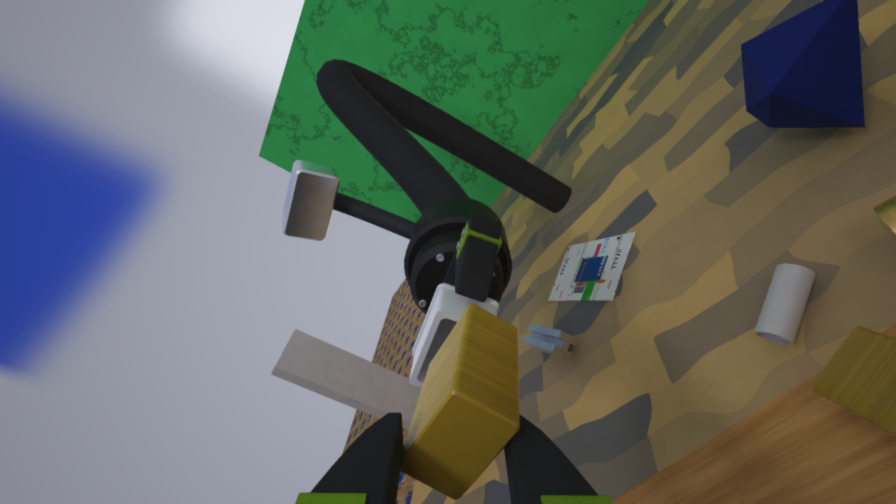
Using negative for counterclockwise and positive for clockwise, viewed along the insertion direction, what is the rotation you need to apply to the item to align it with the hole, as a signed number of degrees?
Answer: -9°
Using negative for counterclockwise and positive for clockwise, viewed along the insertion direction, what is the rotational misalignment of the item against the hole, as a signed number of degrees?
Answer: +9°
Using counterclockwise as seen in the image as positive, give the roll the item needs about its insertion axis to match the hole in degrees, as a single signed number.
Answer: 9
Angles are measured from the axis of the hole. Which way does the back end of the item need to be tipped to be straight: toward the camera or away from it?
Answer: The back end needs to be tipped away from the camera.
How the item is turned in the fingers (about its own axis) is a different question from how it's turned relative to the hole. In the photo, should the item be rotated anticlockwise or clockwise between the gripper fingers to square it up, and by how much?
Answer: It should be rotated 29° anticlockwise between the fingers.
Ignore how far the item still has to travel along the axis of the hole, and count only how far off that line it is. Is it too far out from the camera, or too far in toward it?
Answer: Too far in toward the camera, 18.6 mm.
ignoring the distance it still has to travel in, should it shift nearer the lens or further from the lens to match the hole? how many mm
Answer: further from the lens, 18.6 mm
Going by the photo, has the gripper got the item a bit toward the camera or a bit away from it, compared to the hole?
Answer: A bit toward the camera, 18.6 mm.
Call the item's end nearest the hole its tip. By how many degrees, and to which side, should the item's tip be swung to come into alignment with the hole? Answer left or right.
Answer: 6 degrees, left
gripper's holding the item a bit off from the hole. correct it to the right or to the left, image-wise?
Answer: to the left
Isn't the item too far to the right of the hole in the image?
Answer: Yes
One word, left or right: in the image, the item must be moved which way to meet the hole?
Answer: left
